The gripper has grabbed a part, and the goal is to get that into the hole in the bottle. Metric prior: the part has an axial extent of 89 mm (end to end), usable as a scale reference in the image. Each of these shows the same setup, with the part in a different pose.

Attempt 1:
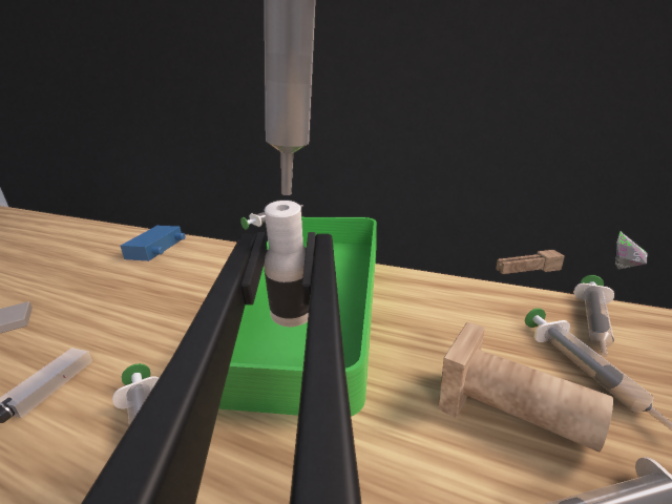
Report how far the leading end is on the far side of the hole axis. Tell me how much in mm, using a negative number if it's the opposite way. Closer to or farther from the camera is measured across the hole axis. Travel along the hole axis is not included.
1
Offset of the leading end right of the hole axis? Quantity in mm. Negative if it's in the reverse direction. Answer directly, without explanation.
2
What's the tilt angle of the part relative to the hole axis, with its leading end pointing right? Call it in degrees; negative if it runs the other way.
-6
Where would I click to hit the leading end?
x=286, y=193
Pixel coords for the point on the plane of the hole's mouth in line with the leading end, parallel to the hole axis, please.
x=287, y=206
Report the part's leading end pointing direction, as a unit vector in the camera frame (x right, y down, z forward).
[-0.08, 0.87, 0.49]

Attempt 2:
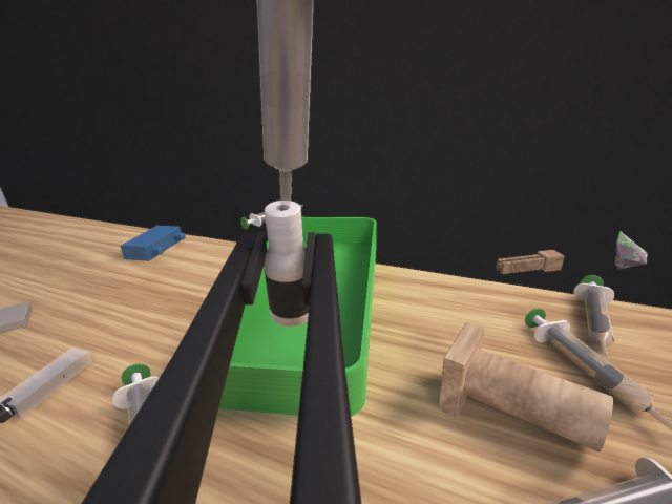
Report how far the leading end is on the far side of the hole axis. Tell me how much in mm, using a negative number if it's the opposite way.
0
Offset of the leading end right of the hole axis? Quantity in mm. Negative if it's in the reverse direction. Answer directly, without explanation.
1
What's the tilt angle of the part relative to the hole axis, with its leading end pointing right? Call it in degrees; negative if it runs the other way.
-4
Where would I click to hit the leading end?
x=285, y=206
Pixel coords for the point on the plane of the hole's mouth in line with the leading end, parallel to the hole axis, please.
x=285, y=207
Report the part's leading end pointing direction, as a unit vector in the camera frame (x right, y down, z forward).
[-0.09, 0.77, 0.63]

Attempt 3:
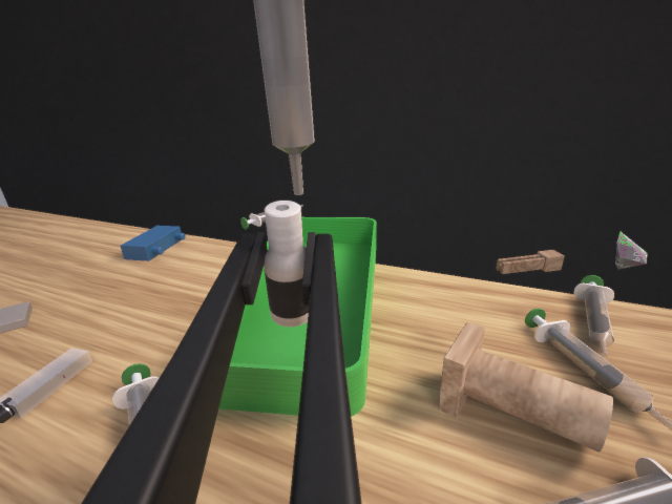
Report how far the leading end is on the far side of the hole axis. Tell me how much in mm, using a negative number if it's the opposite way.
3
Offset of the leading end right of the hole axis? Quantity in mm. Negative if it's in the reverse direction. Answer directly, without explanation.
5
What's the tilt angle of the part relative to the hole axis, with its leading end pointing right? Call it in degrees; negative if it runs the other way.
2
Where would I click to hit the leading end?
x=298, y=193
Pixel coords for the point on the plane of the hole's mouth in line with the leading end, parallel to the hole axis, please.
x=299, y=202
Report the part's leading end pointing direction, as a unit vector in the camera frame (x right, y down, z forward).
[0.05, 0.87, 0.50]

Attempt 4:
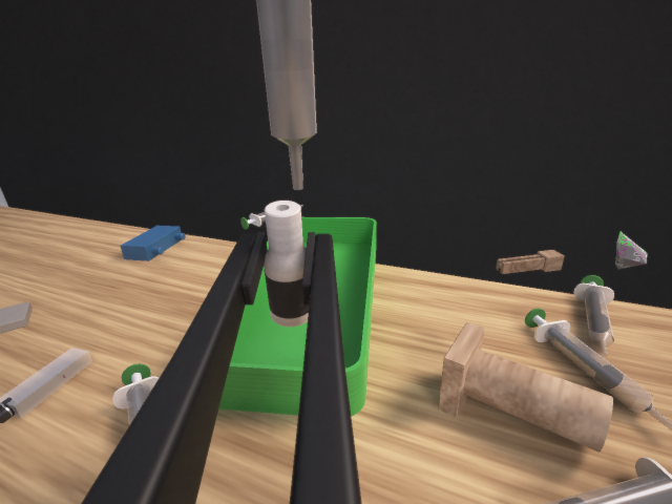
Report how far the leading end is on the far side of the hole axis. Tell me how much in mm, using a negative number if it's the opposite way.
-4
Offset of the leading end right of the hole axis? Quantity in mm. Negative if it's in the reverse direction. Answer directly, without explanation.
5
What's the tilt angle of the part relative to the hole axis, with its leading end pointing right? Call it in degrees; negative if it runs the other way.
1
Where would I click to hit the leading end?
x=298, y=188
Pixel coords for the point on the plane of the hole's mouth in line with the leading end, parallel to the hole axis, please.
x=299, y=211
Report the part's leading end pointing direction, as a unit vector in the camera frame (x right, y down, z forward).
[0.02, 0.84, 0.53]

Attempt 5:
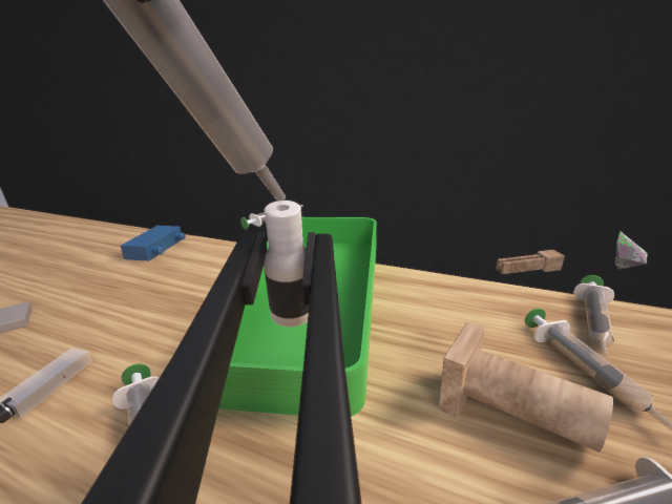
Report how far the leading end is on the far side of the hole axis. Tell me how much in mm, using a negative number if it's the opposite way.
0
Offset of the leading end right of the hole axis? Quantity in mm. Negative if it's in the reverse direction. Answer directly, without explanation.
0
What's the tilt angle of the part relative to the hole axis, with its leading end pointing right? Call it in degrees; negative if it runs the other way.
25
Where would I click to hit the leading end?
x=281, y=198
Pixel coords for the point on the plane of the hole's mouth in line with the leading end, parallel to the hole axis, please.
x=282, y=207
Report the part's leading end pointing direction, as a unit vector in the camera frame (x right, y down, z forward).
[0.38, 0.59, 0.71]

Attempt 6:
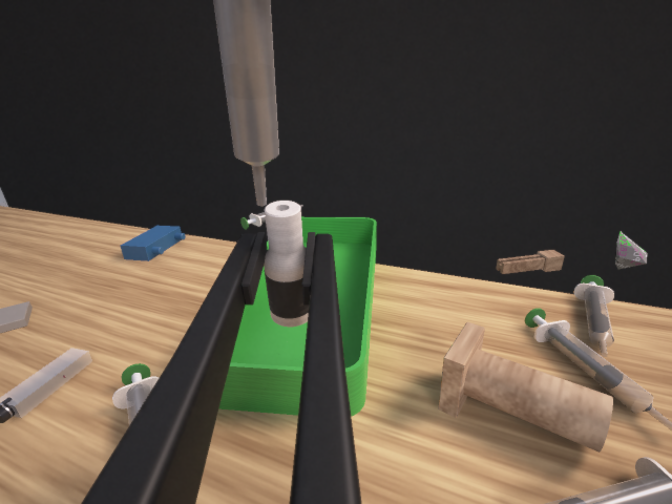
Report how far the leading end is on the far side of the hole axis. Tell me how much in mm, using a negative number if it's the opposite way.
-1
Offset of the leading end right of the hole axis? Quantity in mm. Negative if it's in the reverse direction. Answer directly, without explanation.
-6
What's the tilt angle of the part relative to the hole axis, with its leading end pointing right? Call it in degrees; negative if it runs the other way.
-2
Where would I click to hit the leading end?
x=261, y=203
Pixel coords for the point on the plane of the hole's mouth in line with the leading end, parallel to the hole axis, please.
x=262, y=210
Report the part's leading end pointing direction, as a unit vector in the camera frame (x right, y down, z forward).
[-0.04, 0.80, 0.59]
